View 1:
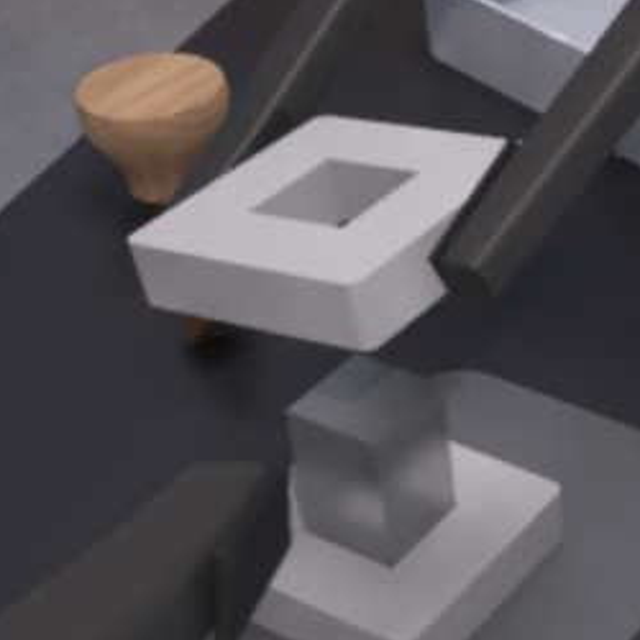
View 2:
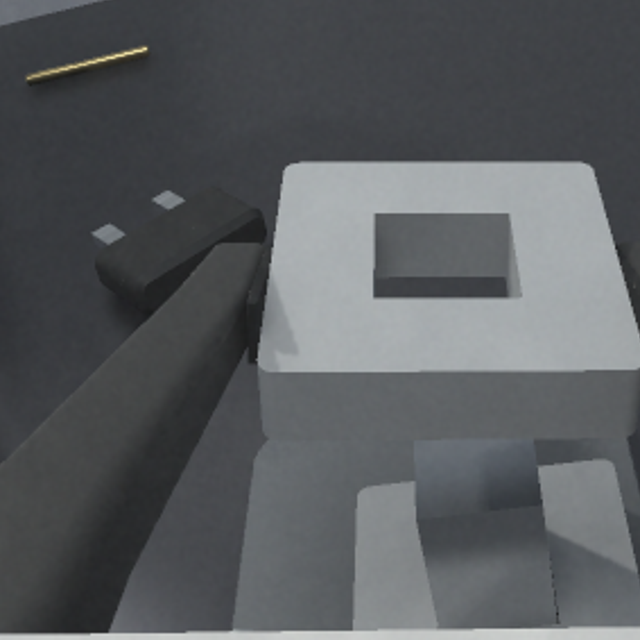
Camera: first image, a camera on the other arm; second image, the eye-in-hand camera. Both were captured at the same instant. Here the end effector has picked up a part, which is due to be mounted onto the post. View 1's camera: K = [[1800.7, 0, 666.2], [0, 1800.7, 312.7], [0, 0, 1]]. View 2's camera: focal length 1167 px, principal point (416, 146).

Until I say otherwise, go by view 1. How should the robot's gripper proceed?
Swing the part's top 6° right and 6° closer to the camera, pivoting on its leading end. Move the part 0.9 mm left and 0.9 mm farther from the camera. Then push it straight on.
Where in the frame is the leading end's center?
(351, 255)
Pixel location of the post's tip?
(365, 397)
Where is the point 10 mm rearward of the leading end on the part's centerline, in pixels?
(338, 206)
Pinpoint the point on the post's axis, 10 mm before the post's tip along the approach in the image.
(359, 355)
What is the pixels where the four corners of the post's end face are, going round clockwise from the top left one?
(285, 410), (356, 353), (443, 385), (374, 445)
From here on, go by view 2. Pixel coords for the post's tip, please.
(475, 464)
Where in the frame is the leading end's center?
(443, 319)
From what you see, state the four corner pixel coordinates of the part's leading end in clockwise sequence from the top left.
(288, 224), (584, 223), (639, 439), (260, 442)
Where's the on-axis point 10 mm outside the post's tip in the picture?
(468, 422)
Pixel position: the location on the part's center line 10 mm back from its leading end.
(444, 268)
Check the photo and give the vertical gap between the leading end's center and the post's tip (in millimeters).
32.8
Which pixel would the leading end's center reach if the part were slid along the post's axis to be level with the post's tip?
(467, 465)
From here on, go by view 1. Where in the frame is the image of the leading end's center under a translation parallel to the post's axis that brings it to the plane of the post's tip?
(370, 399)
